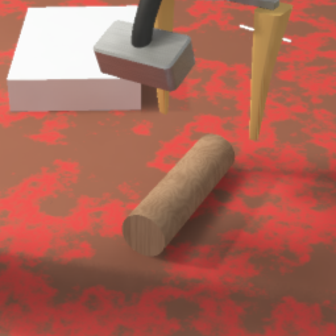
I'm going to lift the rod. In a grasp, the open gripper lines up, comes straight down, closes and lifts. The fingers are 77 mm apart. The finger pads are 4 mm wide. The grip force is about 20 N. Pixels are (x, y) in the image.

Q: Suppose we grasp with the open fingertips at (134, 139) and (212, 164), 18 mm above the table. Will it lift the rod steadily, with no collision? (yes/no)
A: no
